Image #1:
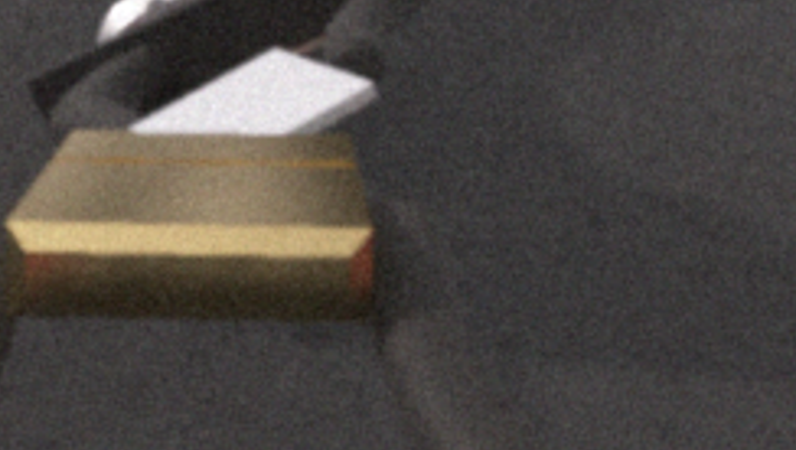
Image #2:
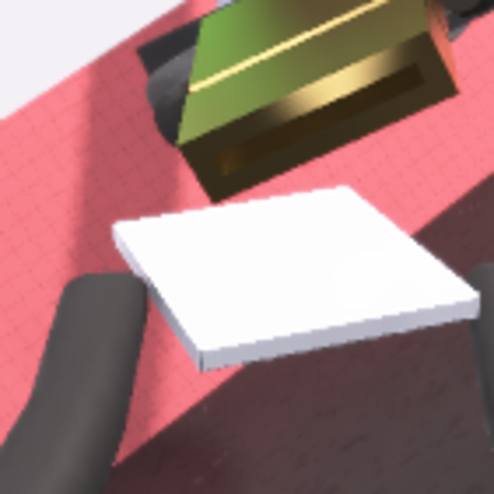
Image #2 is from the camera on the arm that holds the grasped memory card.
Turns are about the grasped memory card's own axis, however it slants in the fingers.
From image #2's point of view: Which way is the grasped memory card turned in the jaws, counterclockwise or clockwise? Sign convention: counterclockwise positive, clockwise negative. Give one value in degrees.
+2
